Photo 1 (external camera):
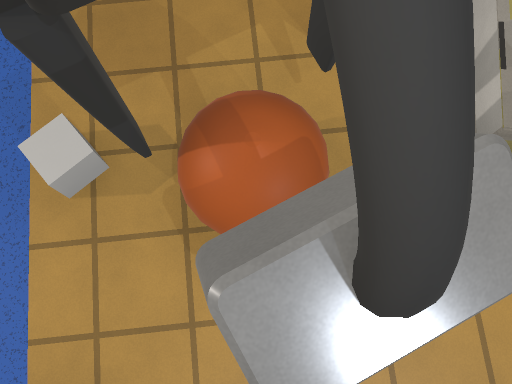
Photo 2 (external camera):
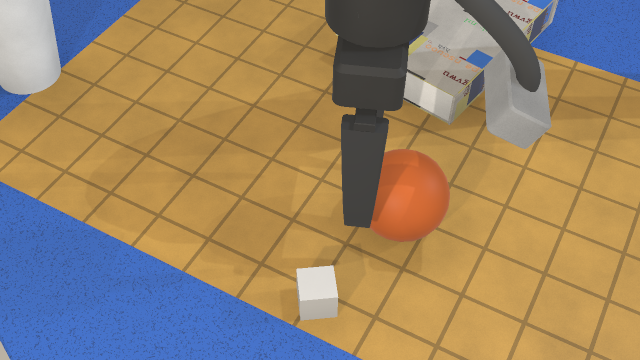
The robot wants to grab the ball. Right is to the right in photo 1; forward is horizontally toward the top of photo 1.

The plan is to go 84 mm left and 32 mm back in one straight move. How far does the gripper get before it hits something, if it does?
About 27 mm
